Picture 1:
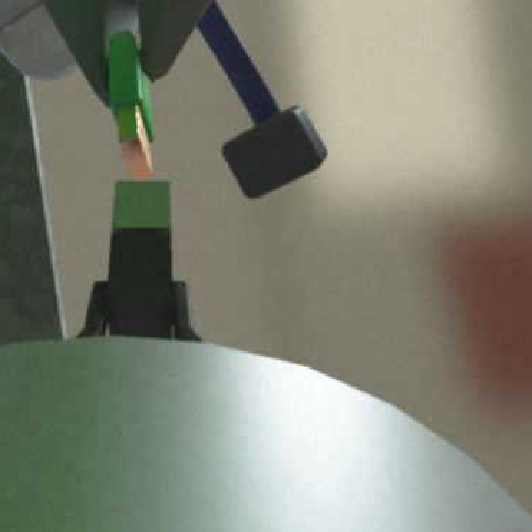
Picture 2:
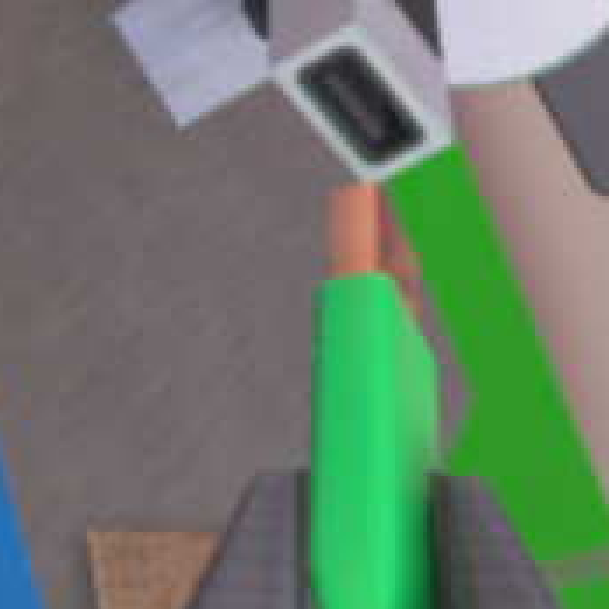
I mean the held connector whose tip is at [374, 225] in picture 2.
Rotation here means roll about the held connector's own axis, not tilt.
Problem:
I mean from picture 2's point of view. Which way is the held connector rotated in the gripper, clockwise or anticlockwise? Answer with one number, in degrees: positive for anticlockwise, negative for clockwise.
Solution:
21
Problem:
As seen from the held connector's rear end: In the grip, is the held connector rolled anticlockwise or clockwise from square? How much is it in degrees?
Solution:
anticlockwise, 21°
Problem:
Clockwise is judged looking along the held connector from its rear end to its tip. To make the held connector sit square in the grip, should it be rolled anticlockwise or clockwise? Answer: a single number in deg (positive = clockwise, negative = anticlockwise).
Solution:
21
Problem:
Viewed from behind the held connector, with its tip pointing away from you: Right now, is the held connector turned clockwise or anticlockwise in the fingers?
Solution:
anticlockwise
